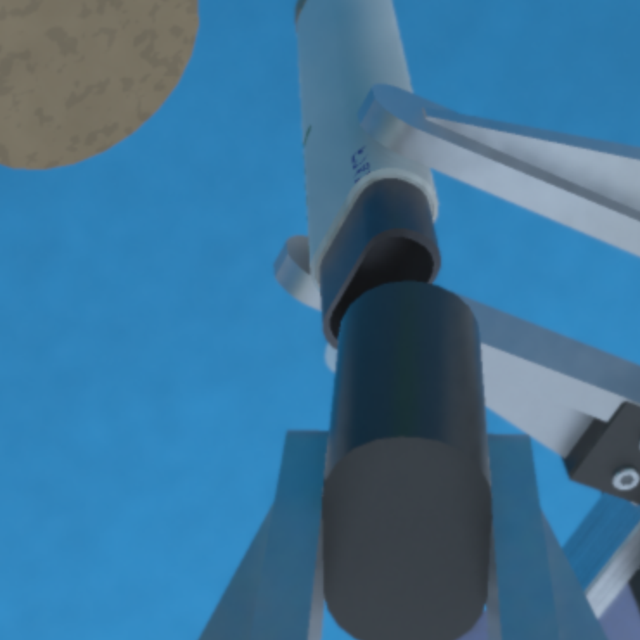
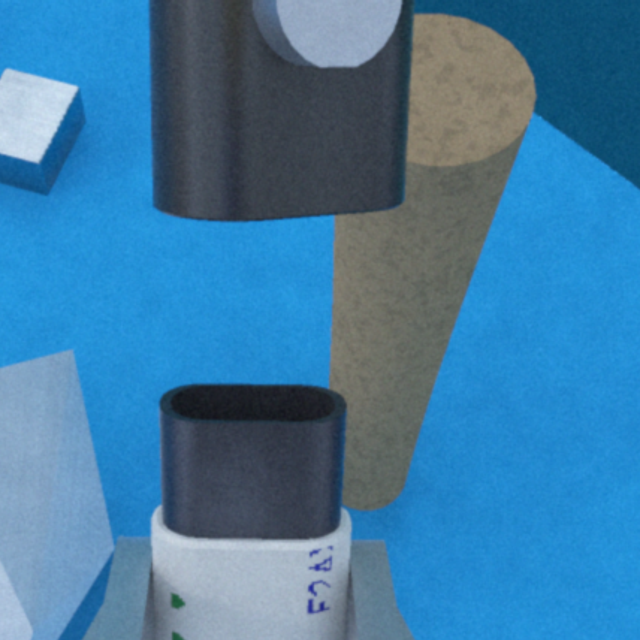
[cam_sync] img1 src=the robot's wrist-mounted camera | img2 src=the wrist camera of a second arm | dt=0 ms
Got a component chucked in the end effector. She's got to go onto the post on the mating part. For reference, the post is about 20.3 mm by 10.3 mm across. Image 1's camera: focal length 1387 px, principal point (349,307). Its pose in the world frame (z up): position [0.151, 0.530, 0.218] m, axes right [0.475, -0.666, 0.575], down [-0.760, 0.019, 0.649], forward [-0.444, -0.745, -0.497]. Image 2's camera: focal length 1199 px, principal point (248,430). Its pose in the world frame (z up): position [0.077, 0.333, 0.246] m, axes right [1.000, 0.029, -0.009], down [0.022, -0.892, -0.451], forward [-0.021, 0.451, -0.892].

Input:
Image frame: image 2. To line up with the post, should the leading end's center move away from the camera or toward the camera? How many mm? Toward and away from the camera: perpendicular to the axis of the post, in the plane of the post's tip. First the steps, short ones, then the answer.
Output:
Image 2: leading end at (280,204), post at (253,403)
Image 1: leading end at (408,379), post at (381,295)
Let g be the gap along the axis, d the offset away from image 2's camera, and s the offset to the right in image 2
s ≈ 2.5 mm
In image 2 it looks 19.9 mm out along the axis: 0.91 g + 0.41 d = 19.9
In image 1 it looks 1.8 mm across the axis (right is positive): -0.82 d + 0.58 s = 1.8
Solving: g = 22.1 mm, d = -0.4 mm
Final answer: Away, 0.4 mm

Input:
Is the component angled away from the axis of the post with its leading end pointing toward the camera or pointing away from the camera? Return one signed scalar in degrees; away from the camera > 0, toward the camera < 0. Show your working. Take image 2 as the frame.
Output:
If it were straight, the component would be seen about 75° from end-on
It's seen about 81° from end-on
Its tail end leans 81 - 75 = 6° away from the camera, so its leading end points toward the camera
Final answer: -6

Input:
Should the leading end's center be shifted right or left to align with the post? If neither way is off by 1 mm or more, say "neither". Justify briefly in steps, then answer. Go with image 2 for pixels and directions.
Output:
Leading end at (280,204), post at (253,403)
Gap along the axis ≈ 22.1 mm
Pushed straight on, it lands at (275,405)
Its miss has a component of 23.0 px right
Scale that way ≈ 9.22 px/mm
Offset = 23.0 / 9.22 = 2.5 mm
Final answer: Left

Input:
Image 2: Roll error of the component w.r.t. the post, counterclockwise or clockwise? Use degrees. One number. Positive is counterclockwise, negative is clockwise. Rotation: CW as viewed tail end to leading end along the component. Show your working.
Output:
Across its leading end, its midline runs from (161,213) to (389,196)
Matched to the post, that would run from (150,203) to (410,205)
So it's rolled about 28° counterclockwise
Final answer: 28

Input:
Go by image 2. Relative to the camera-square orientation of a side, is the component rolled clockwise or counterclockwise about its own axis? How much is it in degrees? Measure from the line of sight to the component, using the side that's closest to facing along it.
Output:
Counterclockwise, 29°

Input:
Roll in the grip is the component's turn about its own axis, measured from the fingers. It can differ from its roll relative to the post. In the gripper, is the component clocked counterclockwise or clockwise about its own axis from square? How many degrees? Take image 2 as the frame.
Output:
0°
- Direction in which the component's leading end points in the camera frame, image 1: [0.05, -0.49, 0.87]
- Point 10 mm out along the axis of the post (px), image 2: (254,316)
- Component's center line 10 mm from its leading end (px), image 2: (282,101)
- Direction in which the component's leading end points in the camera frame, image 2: [-0.01, 0.94, 0.34]
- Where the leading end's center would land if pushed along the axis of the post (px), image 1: (393,281)
